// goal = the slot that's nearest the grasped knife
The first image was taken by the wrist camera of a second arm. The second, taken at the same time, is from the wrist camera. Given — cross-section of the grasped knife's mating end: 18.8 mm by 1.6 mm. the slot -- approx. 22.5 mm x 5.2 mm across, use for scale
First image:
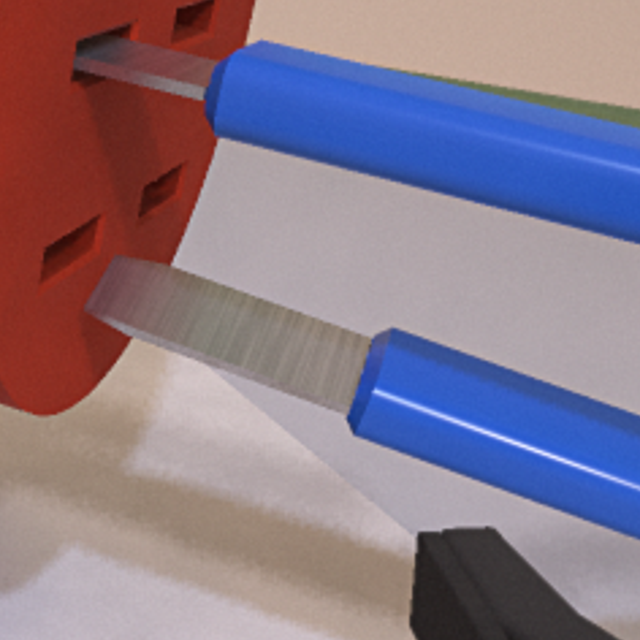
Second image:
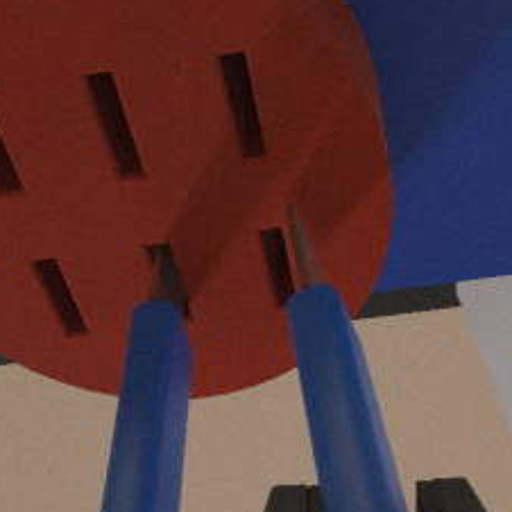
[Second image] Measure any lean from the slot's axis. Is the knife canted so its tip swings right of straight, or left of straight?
Left
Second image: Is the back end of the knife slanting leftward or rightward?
It slants rightward.
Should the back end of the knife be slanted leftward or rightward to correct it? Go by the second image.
It should be slanted leftward.
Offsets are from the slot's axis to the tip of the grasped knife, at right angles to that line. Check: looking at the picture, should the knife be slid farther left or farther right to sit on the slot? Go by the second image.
Farther left
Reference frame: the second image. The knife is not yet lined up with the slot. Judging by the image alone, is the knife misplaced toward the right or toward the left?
Toward the right
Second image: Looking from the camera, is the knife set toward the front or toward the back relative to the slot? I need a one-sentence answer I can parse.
It is set toward the front.
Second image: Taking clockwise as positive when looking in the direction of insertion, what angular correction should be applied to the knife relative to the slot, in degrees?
13°
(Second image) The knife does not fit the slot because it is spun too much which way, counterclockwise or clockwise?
counterclockwise
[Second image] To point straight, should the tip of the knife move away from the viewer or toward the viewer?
toward
